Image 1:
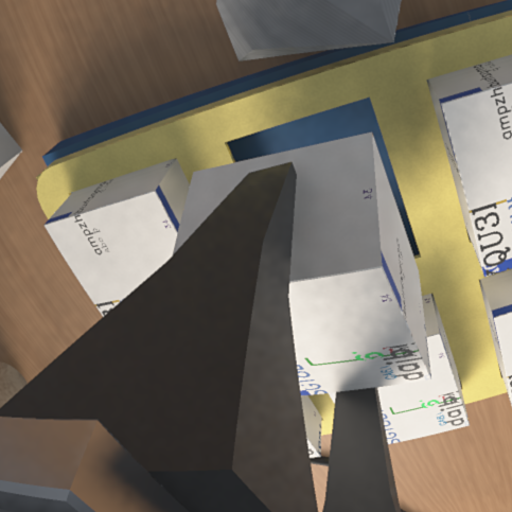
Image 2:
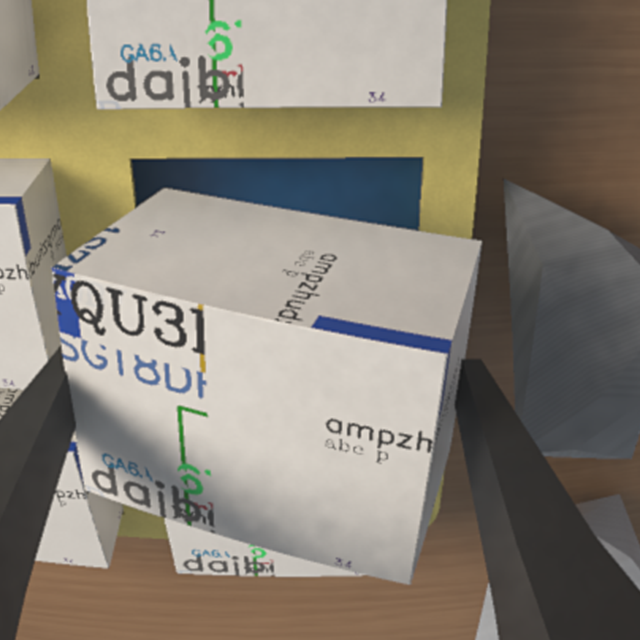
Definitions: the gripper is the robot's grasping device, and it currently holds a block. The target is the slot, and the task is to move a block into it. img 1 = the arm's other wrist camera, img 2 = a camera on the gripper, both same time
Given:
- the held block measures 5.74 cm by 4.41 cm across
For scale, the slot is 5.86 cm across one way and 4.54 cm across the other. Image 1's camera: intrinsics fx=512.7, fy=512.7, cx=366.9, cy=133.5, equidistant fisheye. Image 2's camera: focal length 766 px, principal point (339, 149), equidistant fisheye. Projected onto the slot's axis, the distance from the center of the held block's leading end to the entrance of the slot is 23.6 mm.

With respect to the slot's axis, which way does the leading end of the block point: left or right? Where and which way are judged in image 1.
left

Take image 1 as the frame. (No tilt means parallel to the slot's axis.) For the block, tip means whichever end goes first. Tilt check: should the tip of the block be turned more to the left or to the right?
right

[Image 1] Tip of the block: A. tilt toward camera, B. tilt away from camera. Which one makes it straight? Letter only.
B

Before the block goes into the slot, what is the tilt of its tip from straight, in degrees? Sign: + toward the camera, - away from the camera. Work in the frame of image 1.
+19°

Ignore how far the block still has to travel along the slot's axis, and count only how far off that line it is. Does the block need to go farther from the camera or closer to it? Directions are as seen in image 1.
Farther from the camera, by 6.1 mm.

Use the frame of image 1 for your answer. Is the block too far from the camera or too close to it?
Too close to the camera, by 6.1 mm.

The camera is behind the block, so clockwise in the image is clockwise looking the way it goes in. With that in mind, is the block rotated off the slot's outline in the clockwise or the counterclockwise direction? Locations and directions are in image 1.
It's rotated off in the clockwise direction.
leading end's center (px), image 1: (317, 228)
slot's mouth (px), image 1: (327, 204)
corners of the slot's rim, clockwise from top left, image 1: (224, 142), (369, 96), (421, 257), (294, 290)
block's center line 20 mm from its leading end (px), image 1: (315, 292)
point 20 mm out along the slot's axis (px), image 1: (325, 240)
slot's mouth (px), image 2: (278, 257)
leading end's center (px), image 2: (309, 324)
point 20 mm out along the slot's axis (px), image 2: (274, 312)
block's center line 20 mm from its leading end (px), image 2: (269, 384)
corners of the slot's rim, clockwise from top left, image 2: (129, 158), (424, 156), (412, 342), (153, 342)
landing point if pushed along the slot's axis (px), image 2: (310, 258)
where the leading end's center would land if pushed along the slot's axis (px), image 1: (321, 186)
